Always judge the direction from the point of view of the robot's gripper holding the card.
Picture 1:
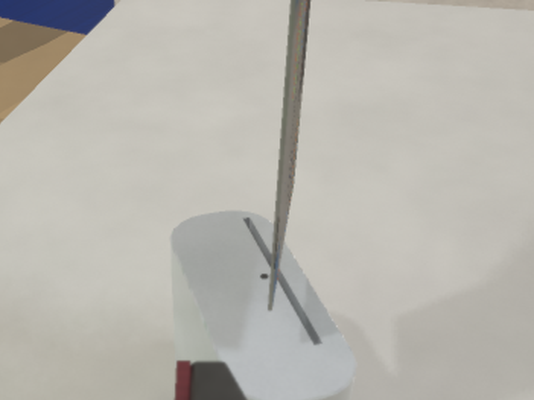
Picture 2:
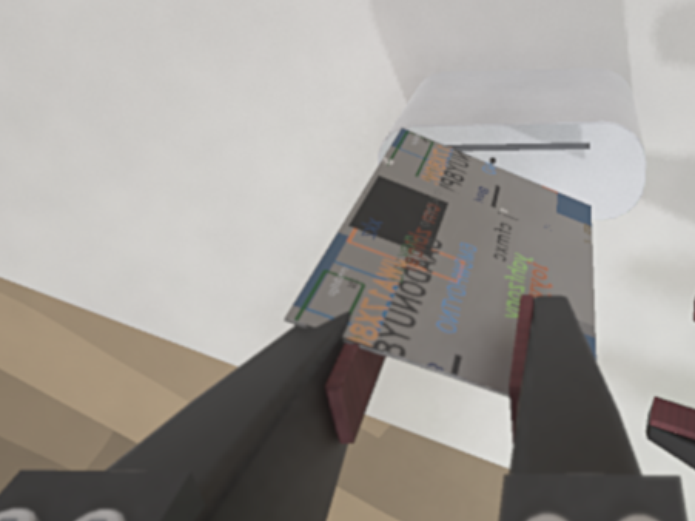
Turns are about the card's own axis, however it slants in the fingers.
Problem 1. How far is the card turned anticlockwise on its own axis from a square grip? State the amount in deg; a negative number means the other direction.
-24
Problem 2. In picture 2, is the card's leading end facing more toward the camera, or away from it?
Away
